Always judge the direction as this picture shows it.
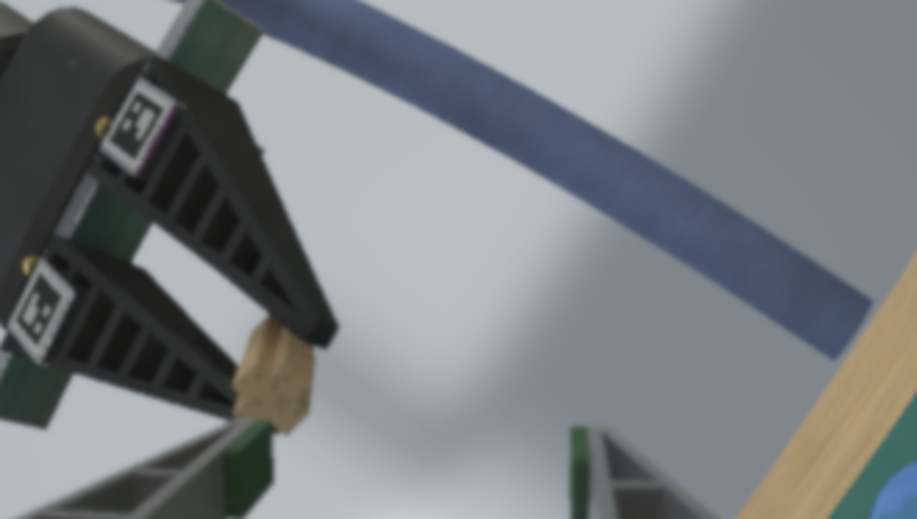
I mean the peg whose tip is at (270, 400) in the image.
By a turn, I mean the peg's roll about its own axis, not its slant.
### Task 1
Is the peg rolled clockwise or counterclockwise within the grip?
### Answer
clockwise
